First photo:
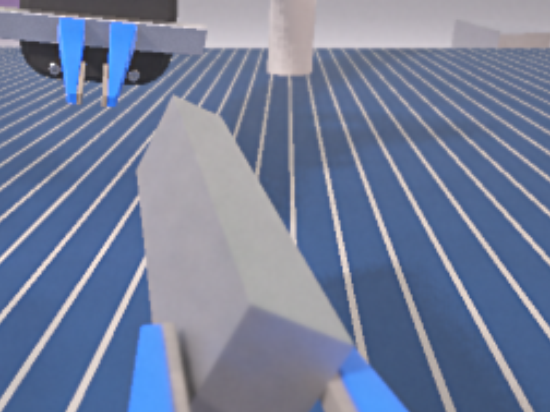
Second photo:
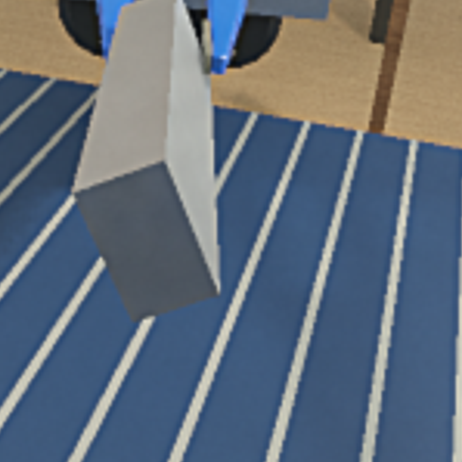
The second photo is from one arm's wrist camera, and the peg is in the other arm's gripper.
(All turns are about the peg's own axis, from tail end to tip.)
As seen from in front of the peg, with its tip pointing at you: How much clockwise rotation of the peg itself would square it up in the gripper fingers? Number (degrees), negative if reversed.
+25.2

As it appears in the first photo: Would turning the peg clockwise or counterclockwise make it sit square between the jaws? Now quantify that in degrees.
25.2° counterclockwise

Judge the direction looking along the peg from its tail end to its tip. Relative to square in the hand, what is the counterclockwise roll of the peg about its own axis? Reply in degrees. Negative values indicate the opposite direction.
-25.2

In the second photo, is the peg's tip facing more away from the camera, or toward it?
toward

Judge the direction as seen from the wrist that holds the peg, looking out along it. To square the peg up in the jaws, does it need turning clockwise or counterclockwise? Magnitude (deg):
25.2° counterclockwise
